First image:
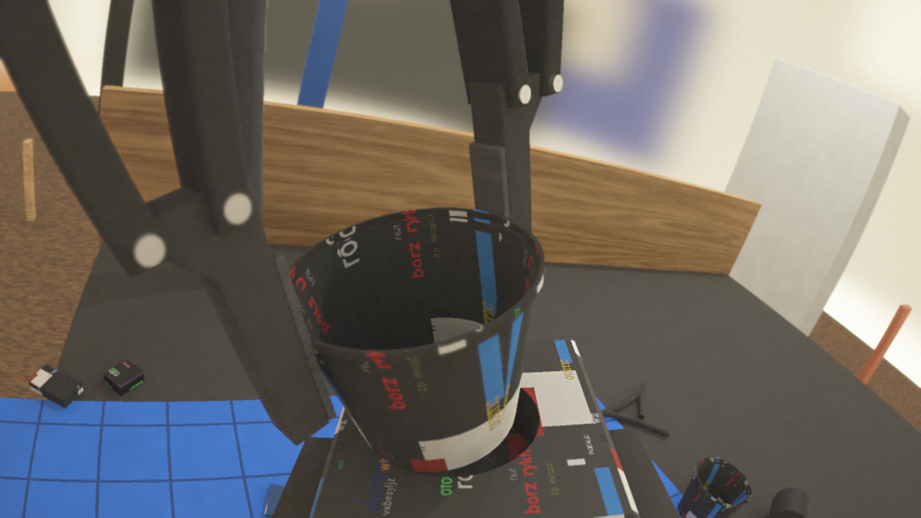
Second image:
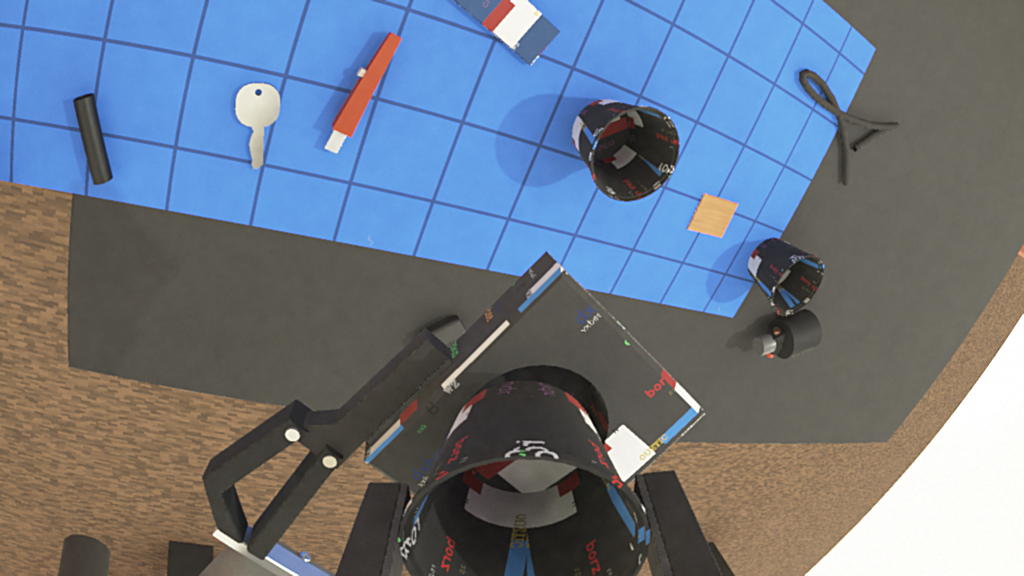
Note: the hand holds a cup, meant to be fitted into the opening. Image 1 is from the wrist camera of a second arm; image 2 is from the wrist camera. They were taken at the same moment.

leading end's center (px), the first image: [437, 410]
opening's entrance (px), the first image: [452, 416]
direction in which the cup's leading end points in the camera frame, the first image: [0.12, 0.86, 0.50]
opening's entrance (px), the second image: [533, 435]
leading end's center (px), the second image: [522, 440]
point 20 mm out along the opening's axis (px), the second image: [547, 472]
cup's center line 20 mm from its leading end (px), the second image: [523, 483]
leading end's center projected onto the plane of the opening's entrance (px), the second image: [520, 433]
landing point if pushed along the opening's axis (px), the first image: [438, 421]
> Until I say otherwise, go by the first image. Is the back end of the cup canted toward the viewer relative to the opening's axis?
yes
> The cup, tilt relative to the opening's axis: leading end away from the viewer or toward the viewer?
away
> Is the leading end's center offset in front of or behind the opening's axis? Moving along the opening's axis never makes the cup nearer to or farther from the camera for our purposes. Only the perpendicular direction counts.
in front
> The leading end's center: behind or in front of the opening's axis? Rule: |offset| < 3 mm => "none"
none
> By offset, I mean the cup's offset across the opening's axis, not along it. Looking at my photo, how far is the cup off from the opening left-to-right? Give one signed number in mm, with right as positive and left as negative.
-4 mm
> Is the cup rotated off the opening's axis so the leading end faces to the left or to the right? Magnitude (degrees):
5° right
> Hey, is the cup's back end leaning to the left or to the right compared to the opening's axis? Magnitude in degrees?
5° left
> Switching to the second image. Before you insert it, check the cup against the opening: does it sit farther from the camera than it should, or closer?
Closer
